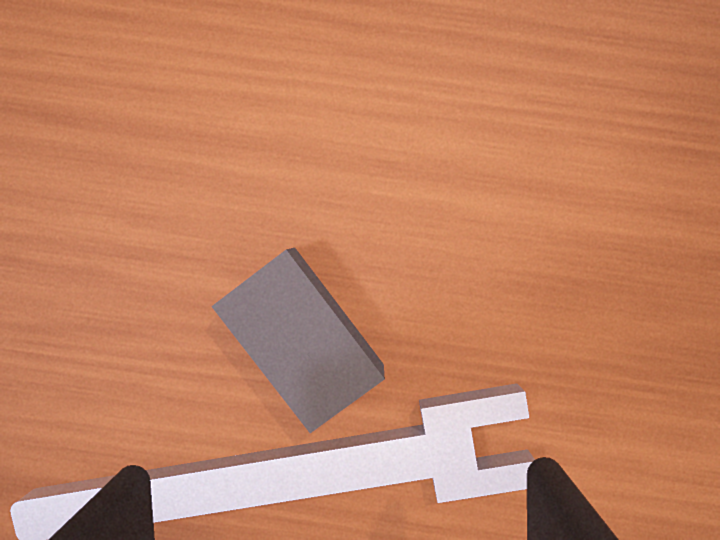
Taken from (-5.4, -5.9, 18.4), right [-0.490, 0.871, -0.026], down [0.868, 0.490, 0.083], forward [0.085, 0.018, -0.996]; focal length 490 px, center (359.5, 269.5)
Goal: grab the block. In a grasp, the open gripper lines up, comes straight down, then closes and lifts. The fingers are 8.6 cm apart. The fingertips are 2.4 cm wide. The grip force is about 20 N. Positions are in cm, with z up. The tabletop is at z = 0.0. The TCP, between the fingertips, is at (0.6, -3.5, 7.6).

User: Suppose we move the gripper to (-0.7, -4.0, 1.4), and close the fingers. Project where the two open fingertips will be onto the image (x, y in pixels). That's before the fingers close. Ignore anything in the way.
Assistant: (235, 375) and (478, 369)

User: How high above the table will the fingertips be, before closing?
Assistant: 1.4 cm

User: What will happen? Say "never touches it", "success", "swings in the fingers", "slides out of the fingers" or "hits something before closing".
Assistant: success

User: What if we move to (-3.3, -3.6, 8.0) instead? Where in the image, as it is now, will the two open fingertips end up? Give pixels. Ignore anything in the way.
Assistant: (225, 370) and (623, 360)
